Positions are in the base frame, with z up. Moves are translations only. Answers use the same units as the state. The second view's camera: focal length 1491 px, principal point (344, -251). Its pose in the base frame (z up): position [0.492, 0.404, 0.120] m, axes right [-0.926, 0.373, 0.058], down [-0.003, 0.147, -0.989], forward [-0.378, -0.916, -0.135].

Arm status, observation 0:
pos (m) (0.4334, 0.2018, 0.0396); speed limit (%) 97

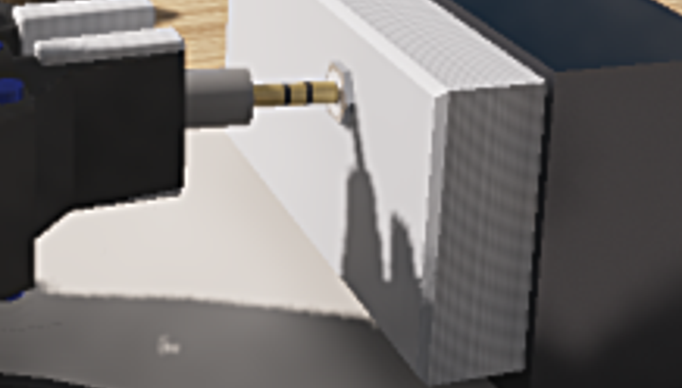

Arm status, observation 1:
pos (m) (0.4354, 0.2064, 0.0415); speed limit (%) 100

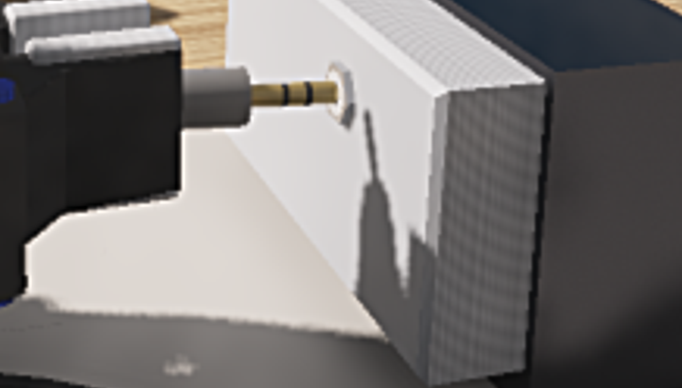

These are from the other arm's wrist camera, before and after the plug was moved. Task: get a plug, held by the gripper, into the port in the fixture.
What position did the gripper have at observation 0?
(0.4334, 0.2018, 0.0396)
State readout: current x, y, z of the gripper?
(0.4354, 0.2064, 0.0415)
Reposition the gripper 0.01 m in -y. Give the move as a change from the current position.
(0.0000, -0.0100, 0.0000)
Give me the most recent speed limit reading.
100%
